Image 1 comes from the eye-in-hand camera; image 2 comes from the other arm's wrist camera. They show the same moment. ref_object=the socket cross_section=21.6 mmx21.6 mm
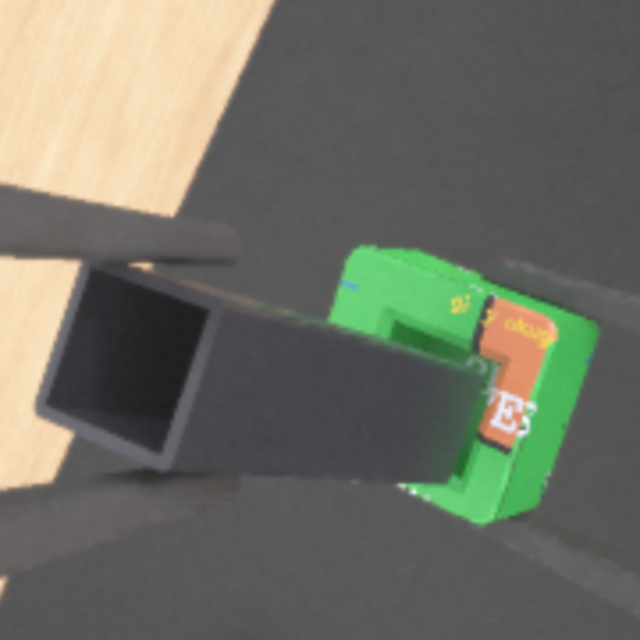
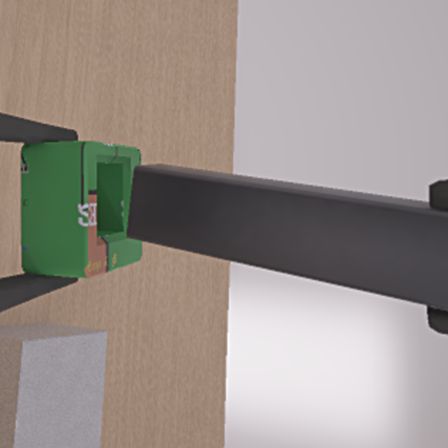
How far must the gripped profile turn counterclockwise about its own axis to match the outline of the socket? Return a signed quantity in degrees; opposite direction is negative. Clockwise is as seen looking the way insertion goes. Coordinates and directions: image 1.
-3
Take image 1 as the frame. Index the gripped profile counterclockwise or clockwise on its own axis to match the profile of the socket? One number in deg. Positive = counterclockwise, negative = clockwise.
-3
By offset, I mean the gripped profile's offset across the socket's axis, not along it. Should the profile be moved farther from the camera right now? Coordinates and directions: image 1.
Yes
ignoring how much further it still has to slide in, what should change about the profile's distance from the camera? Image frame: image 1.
make it farther
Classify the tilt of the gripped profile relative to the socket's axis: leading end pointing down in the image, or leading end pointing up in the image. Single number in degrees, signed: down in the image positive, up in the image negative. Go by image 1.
6
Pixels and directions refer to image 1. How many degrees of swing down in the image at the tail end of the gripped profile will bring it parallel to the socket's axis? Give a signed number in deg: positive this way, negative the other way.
6
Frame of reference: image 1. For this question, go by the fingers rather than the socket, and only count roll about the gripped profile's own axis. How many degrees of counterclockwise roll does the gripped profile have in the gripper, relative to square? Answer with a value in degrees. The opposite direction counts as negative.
-17
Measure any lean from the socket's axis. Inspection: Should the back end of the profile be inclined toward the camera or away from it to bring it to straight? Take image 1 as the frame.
The back end should be inclined 7° away from the camera.
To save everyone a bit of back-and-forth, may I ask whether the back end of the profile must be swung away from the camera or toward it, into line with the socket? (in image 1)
Away
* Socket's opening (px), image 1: (422, 398)
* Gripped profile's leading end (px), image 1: (412, 410)
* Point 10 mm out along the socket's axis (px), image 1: (396, 402)
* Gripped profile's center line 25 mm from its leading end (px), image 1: (354, 399)
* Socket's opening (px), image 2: (115, 198)
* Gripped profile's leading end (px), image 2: (145, 199)
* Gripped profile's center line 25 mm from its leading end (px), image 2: (233, 215)
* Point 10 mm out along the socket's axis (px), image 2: (147, 199)
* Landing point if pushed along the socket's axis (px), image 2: (110, 199)
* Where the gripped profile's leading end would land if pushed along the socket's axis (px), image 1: (439, 406)
